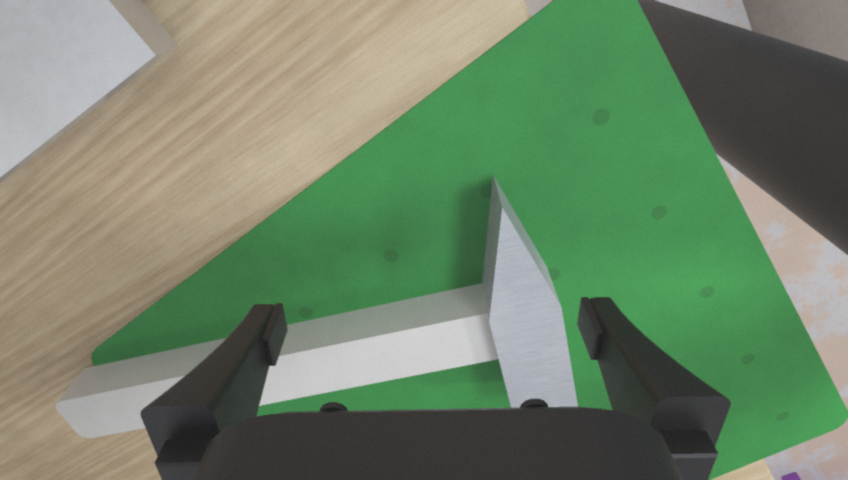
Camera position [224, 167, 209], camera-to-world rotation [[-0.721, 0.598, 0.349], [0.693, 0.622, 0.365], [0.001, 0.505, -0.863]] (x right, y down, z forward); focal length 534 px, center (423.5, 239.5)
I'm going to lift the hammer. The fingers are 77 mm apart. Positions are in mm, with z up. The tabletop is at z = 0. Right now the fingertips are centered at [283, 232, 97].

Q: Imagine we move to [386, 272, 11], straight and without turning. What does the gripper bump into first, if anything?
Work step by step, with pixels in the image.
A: Path of the gripper's tip: [431, 313] to [333, 365]
Height above the table: 97 mm to 11 mm
After 122 mm, a finger hits the hammer at [424, 367].
Answer: The hammer
